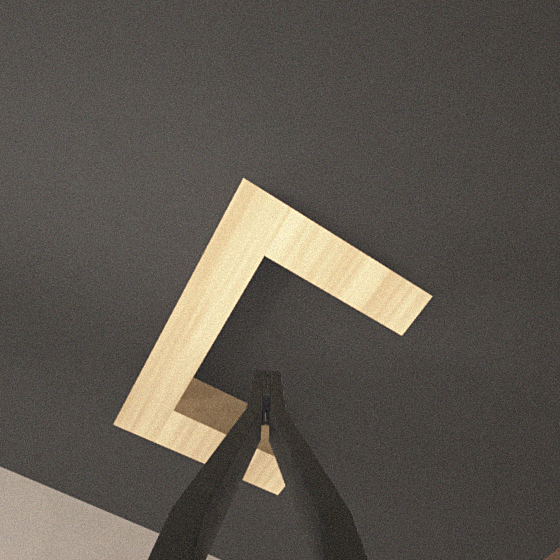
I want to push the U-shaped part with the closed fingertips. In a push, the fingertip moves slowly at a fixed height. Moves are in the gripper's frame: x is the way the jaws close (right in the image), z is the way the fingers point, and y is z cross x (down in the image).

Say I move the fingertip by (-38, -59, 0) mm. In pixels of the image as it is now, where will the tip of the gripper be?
(197, 283)

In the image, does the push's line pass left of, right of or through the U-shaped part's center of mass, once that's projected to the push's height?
Through it

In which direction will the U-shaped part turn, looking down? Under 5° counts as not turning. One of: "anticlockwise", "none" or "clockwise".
none

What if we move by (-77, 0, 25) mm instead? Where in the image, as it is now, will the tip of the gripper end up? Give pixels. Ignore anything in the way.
(149, 357)

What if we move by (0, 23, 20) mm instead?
(266, 395)
